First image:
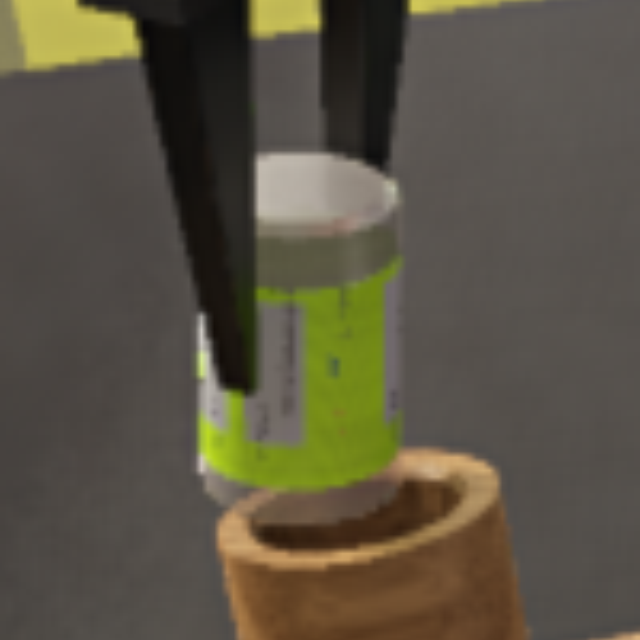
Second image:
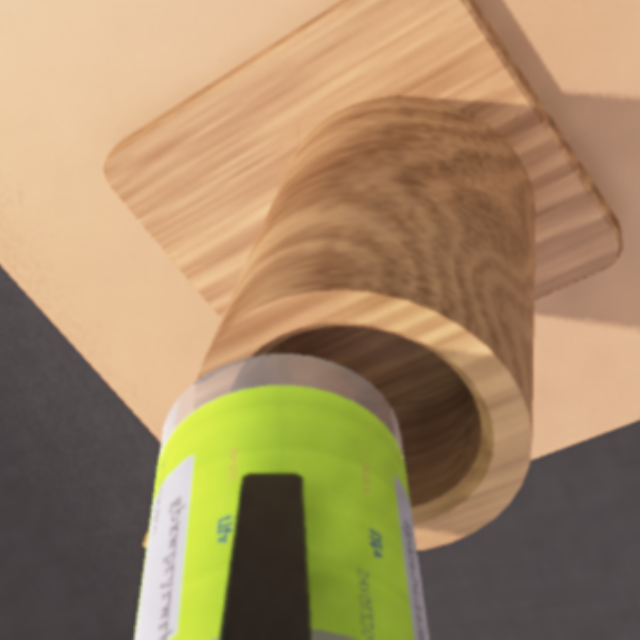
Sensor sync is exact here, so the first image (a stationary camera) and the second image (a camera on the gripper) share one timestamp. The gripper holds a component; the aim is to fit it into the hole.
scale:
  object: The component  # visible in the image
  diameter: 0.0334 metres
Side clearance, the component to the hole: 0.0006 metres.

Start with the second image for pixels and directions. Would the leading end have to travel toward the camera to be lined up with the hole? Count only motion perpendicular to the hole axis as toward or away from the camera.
yes
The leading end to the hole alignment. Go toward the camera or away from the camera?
toward
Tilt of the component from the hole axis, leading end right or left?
left
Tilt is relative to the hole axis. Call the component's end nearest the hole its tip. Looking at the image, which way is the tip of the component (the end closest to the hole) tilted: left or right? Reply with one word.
left
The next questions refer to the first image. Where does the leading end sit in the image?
(302, 488)
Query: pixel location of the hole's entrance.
(358, 507)
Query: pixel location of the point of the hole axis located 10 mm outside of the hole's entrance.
(347, 452)
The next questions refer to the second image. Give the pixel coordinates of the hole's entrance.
(358, 431)
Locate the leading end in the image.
(281, 437)
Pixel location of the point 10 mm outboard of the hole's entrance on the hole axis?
(347, 481)
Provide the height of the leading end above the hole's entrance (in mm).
3.2 mm
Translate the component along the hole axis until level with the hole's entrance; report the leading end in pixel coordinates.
(286, 422)
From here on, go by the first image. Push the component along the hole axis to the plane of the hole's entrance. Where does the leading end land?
(305, 505)
